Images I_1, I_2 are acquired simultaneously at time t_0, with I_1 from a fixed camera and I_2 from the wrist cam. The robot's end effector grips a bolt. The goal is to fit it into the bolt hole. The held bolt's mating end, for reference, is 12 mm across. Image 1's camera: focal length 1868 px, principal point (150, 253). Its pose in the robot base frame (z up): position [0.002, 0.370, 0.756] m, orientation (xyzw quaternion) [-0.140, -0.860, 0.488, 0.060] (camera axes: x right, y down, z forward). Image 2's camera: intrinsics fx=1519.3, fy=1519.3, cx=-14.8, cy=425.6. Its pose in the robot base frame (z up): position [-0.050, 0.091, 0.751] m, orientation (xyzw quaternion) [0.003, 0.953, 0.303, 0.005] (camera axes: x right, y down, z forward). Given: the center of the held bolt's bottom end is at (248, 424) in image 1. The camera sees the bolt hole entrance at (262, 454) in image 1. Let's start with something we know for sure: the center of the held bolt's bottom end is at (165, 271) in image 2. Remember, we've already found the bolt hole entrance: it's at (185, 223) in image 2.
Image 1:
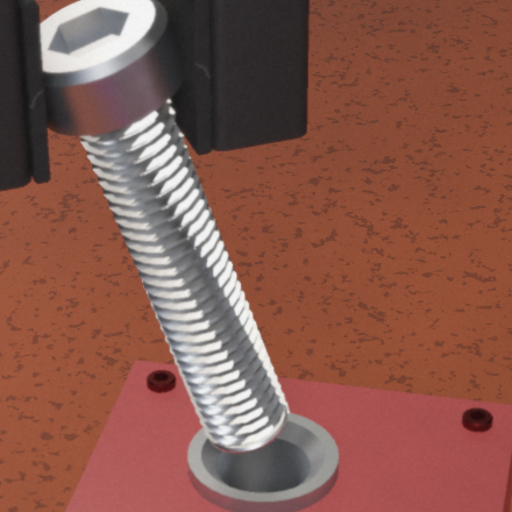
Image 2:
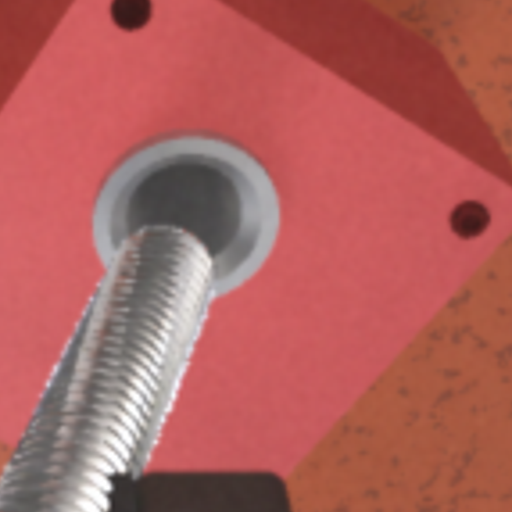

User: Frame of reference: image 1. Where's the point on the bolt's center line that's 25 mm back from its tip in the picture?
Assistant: (193, 288)

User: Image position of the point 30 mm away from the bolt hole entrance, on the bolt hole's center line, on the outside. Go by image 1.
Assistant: (262, 272)

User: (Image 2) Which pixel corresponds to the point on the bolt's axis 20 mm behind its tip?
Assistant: (122, 366)

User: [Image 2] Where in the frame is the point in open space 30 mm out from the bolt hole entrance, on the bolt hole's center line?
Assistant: (216, 367)

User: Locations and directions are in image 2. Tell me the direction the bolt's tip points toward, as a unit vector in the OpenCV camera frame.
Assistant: [0.31, -0.56, 0.77]

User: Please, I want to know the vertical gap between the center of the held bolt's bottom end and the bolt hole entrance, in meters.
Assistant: 0.007 m

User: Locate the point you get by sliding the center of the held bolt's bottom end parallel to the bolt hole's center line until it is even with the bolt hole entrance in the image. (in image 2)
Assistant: (159, 239)

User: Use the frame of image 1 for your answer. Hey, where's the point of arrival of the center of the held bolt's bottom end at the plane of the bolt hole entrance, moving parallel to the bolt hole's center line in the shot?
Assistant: (248, 466)

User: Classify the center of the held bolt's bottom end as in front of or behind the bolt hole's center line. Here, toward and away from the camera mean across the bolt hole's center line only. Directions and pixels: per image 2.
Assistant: behind

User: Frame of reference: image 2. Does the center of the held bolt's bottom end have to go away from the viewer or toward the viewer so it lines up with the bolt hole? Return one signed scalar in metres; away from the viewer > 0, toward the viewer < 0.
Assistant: -0.001

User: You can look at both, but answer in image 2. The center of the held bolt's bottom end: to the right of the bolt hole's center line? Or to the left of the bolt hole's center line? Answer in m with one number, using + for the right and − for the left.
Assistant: -0.003

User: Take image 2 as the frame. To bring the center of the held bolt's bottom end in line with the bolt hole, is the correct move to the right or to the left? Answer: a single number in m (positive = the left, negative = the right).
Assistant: -0.003

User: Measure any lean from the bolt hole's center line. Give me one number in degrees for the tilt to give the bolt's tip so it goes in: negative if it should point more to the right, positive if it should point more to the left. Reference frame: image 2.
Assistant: +17°
